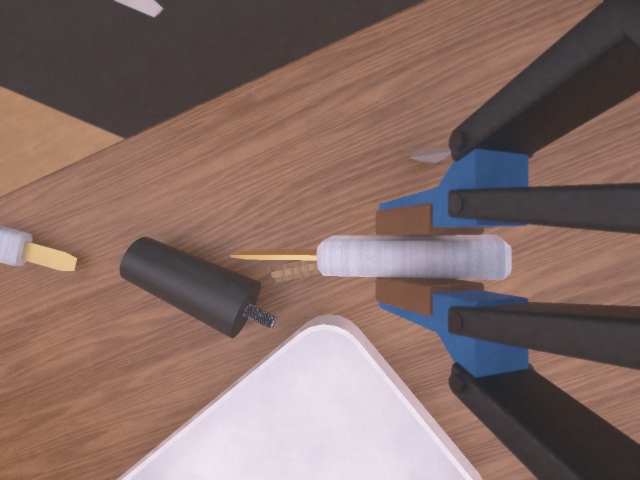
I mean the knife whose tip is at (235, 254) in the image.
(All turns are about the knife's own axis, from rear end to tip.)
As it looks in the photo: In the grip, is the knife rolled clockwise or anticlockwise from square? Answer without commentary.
Anticlockwise
